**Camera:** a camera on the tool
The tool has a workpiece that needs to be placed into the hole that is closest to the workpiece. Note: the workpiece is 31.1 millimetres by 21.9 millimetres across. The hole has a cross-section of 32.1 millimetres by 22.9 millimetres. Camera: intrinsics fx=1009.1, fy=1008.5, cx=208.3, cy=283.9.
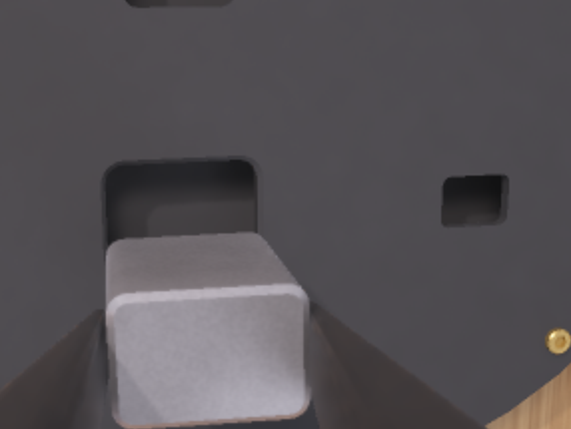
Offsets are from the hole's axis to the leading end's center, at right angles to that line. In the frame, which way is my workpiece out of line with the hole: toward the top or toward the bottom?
bottom

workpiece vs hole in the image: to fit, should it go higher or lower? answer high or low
high

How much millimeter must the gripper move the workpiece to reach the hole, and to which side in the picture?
2.6 mm to the right

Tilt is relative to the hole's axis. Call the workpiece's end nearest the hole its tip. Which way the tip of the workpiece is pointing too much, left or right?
It points too much to the right.
